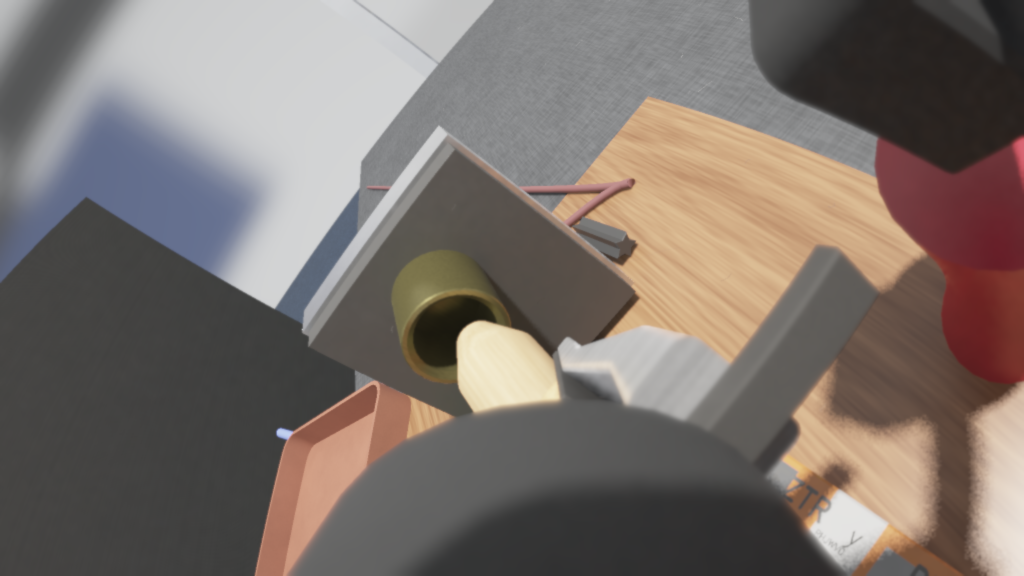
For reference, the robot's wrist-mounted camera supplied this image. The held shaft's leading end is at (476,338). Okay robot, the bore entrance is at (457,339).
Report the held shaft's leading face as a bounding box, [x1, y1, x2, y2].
[457, 321, 494, 355]
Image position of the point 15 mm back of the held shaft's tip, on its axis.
(499,368)
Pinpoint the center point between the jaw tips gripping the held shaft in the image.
(544,416)
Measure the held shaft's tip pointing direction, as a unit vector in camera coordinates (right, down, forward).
[-0.47, -0.48, 0.74]
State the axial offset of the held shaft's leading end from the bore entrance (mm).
2.4
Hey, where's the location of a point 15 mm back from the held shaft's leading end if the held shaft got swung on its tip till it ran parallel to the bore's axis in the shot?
(489,368)
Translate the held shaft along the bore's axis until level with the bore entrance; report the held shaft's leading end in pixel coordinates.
(474,334)
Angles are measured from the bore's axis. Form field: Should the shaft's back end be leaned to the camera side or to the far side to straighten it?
The back end should be leaned 7° to the camera side.
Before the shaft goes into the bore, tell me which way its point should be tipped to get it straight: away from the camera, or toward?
Away
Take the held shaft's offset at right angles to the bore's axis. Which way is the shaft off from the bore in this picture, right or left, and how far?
Right, 5.3 mm
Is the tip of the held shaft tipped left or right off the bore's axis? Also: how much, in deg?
10 degrees left
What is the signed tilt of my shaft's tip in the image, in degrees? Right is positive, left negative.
-10°
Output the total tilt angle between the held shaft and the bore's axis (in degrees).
12
